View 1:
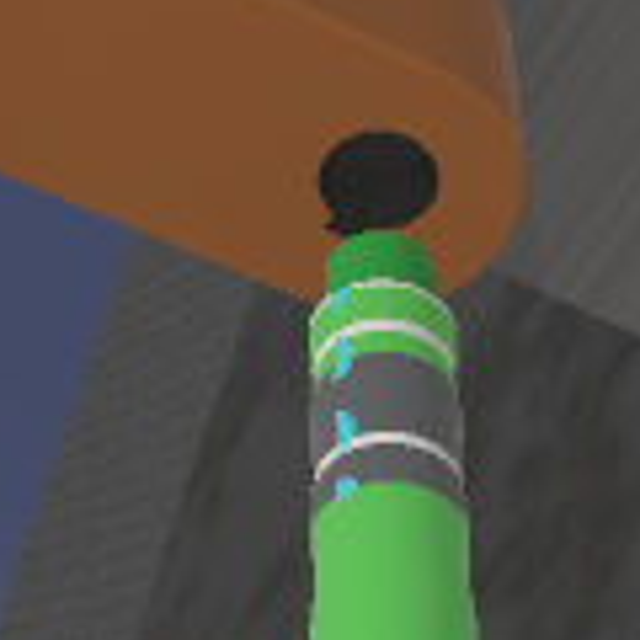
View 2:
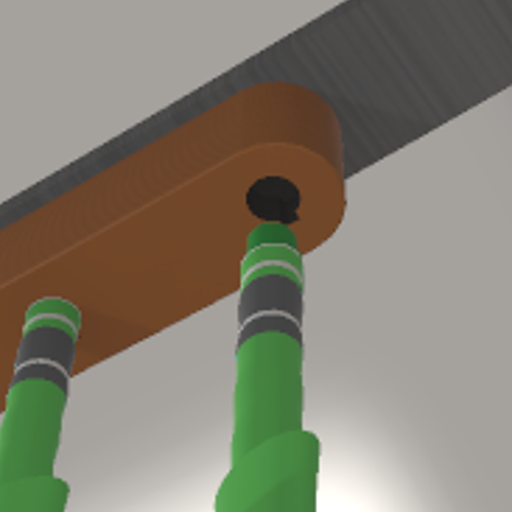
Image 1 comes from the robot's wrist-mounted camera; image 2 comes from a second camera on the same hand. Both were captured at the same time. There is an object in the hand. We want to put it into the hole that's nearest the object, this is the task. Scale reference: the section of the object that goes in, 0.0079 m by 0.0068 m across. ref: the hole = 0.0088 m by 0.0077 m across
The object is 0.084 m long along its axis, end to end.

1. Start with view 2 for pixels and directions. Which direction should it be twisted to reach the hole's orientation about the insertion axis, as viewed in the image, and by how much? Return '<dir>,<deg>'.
clockwise,20
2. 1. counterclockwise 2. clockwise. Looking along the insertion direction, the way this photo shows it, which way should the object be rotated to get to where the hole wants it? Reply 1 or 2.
2
